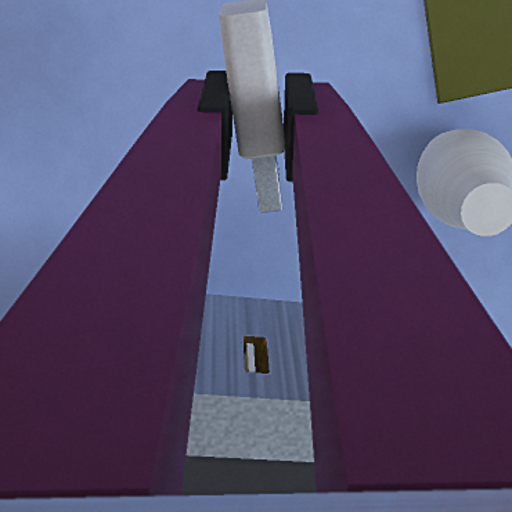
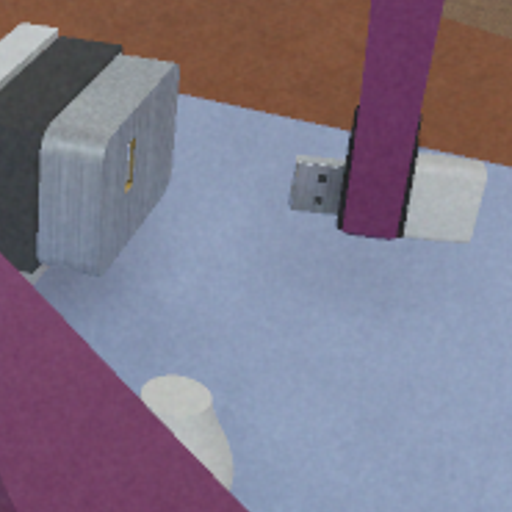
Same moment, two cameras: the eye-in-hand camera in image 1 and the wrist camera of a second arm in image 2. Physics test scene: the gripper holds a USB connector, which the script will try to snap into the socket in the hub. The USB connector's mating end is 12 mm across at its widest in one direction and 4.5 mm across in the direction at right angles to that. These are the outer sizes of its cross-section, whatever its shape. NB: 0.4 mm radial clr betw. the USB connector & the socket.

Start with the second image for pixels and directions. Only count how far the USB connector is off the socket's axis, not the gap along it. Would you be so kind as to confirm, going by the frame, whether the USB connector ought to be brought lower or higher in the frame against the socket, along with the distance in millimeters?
Lower, 3.0 mm
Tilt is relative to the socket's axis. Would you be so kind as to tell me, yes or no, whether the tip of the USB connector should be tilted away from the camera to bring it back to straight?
Yes
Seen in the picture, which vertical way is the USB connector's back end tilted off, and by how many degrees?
Up, 4°
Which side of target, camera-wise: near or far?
Far.
